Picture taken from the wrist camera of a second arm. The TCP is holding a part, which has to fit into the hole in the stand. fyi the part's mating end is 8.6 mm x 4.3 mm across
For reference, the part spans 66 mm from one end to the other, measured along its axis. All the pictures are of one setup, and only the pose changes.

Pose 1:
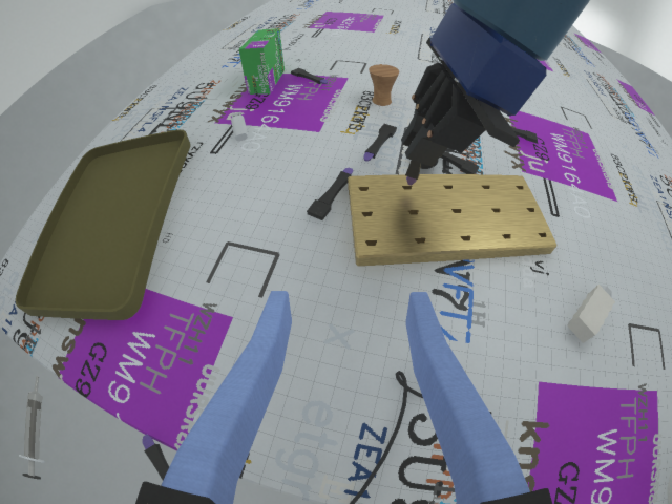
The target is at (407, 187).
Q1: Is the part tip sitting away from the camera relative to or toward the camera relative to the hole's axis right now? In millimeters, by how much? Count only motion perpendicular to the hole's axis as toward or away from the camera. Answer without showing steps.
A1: Toward, 4.1 mm
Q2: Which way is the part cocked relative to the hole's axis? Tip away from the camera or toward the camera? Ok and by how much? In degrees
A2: Toward, 4.5°

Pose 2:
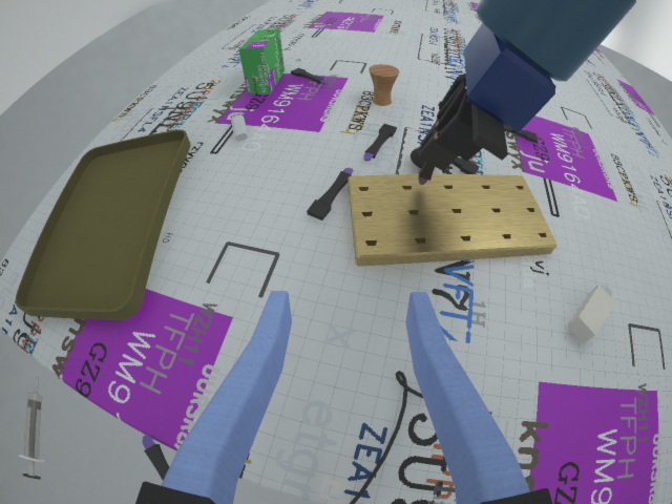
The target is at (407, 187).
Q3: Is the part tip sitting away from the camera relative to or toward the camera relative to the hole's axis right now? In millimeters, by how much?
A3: Away, 3.6 mm
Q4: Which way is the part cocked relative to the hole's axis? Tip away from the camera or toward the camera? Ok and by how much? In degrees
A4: Away, 0.2°
